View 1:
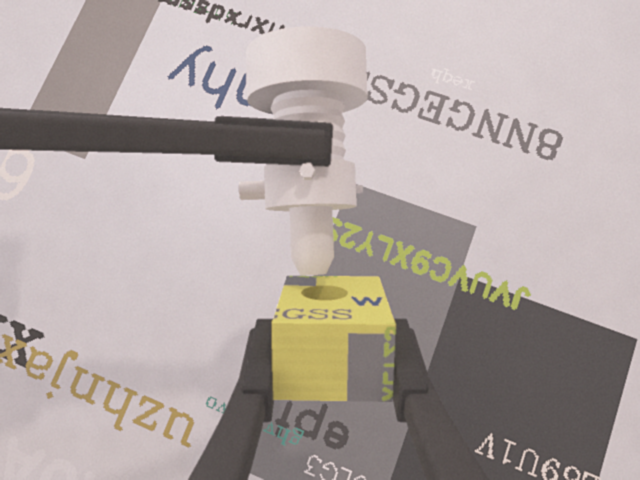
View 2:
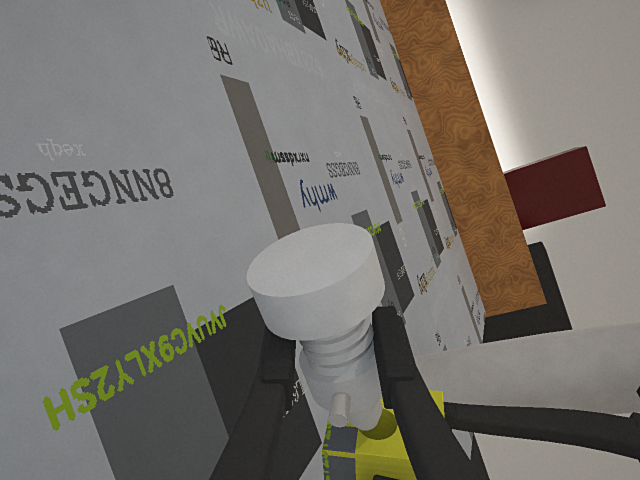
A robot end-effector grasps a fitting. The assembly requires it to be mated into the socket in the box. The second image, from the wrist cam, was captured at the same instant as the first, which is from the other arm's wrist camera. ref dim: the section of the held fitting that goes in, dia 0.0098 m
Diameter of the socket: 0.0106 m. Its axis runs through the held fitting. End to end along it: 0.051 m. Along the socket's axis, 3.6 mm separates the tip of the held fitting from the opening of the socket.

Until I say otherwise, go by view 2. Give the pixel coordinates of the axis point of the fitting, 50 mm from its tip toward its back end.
[309, 258]
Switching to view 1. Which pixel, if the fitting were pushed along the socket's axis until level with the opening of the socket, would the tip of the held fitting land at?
[312, 289]
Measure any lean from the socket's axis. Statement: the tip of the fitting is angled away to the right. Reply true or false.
true
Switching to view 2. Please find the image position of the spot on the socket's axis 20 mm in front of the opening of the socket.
[376, 365]
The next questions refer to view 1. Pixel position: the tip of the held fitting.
[312, 274]
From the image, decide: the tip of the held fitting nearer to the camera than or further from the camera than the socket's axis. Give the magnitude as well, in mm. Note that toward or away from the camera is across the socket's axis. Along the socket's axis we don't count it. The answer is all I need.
further, 2.4 mm
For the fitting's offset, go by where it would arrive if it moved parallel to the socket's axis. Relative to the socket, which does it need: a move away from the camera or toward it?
toward
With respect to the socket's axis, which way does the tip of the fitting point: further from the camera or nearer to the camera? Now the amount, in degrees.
nearer, 13°
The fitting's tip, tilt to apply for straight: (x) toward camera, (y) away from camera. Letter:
y
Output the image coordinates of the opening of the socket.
[324, 292]
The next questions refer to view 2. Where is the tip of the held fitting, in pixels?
[367, 420]
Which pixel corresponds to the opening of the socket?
[376, 423]
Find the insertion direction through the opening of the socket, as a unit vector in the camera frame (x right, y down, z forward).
[0.06, 0.88, 0.46]
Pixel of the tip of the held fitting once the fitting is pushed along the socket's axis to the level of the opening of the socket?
[367, 430]
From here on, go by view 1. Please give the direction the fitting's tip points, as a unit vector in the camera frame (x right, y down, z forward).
[0.03, 1.00, -0.01]
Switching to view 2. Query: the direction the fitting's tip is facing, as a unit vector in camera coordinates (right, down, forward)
[0.29, 0.85, 0.44]
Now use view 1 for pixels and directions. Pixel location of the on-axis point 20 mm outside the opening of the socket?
[325, 204]
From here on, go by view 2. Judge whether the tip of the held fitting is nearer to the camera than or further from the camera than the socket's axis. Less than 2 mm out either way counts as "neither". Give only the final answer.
nearer
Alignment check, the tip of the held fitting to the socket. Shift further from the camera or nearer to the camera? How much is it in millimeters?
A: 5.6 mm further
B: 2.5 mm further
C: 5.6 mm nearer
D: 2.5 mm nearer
B
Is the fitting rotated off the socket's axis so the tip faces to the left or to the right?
right
